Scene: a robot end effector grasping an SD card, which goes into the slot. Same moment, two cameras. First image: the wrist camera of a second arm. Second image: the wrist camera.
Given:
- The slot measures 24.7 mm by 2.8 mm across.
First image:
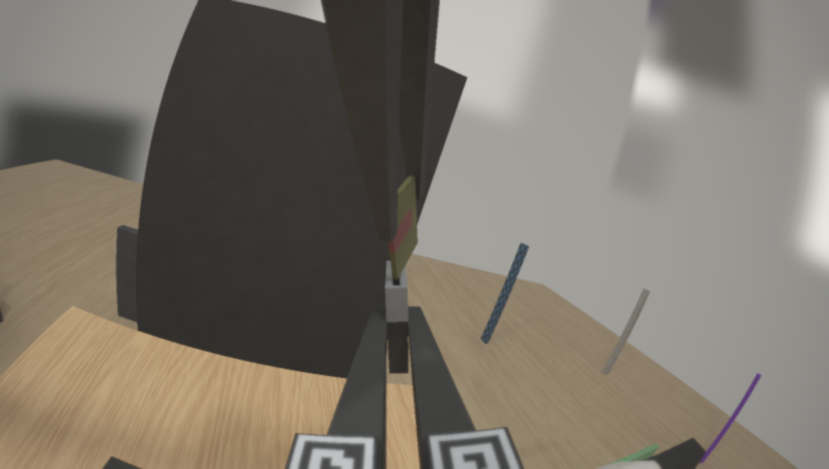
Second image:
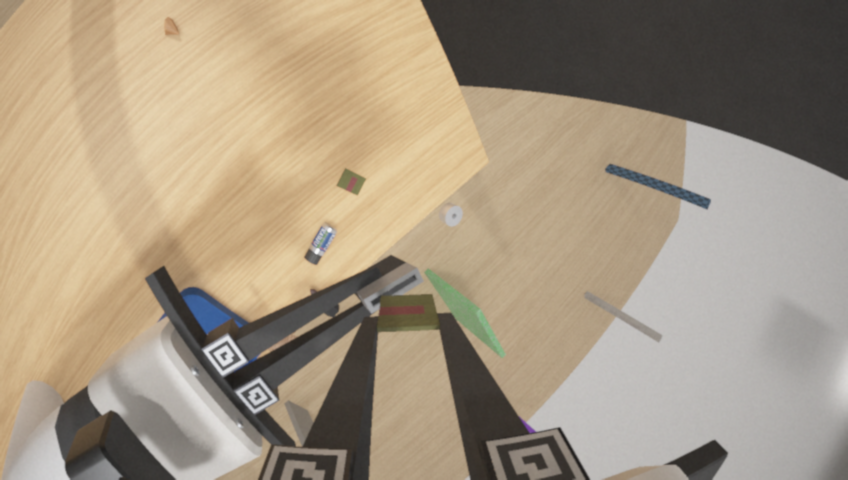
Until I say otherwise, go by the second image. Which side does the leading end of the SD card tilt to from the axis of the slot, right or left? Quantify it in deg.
21 deg right

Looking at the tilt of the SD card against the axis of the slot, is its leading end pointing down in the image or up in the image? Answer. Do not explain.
up

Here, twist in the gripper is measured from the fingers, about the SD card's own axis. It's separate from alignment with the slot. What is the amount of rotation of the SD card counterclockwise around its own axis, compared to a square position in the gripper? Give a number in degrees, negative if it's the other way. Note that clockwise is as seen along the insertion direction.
-1

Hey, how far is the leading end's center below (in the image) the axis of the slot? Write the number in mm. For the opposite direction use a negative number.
2.4

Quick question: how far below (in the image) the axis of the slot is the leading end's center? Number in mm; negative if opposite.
2.4

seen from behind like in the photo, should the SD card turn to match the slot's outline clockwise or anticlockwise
anticlockwise

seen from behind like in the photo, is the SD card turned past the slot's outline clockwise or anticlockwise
clockwise
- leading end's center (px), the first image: (405, 260)
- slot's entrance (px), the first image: (396, 273)
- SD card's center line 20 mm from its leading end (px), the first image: (402, 218)
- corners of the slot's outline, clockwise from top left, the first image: (392, 262), (399, 262), (400, 285), (392, 285)
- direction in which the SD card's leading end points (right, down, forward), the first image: [0.03, 0.81, 0.59]
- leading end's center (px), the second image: (406, 296)
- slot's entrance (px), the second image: (394, 290)
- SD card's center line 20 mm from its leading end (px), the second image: (407, 315)
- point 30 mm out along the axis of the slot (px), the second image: (420, 310)
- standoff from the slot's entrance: 4.4 mm
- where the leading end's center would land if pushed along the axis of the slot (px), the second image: (403, 294)
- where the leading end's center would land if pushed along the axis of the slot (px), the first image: (406, 270)
